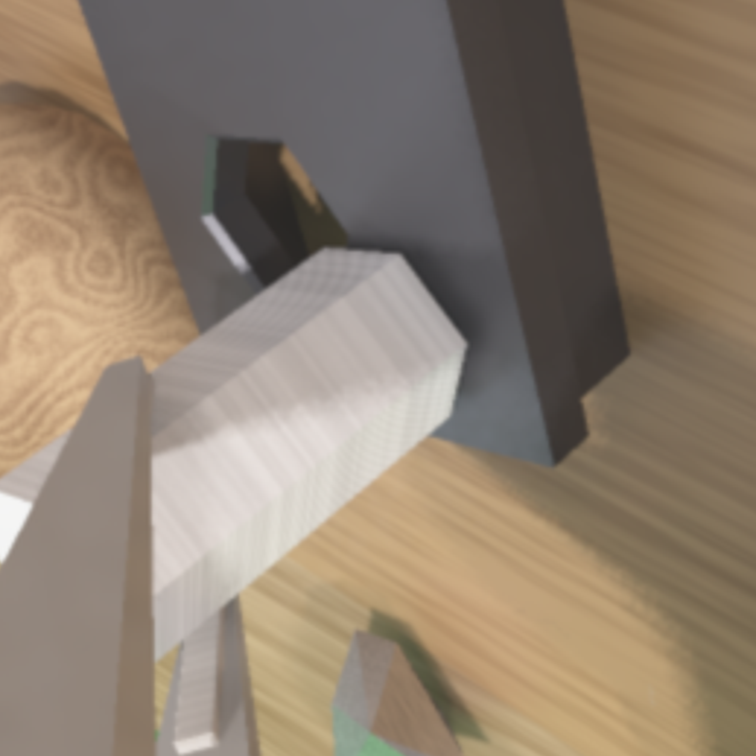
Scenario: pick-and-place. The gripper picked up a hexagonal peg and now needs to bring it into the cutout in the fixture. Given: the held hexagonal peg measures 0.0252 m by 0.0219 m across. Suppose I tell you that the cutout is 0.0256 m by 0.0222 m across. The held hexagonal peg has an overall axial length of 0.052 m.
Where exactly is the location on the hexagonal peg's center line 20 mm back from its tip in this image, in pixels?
(273, 420)
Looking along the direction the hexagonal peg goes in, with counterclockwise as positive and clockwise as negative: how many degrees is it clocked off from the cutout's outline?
3°
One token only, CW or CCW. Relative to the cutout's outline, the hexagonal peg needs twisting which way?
CW
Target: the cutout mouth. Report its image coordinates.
(271, 226)
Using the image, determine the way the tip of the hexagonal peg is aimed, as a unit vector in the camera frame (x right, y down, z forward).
[0.69, -0.56, 0.46]
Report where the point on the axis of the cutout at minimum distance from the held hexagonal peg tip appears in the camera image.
(261, 233)
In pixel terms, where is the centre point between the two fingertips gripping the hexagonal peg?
(174, 472)
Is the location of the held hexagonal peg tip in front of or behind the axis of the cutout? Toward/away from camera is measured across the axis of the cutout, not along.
In front
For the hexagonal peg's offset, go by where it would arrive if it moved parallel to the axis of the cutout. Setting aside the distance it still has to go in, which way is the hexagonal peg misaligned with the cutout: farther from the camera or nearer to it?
Nearer
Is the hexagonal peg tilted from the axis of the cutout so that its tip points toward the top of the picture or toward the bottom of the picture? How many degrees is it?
0°
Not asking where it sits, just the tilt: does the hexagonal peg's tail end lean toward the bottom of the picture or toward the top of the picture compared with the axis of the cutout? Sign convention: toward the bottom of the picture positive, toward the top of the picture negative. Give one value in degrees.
0
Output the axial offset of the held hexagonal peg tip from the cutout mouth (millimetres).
1.9
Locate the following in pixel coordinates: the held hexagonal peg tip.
(387, 332)
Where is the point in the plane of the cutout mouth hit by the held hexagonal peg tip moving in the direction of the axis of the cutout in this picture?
(397, 324)
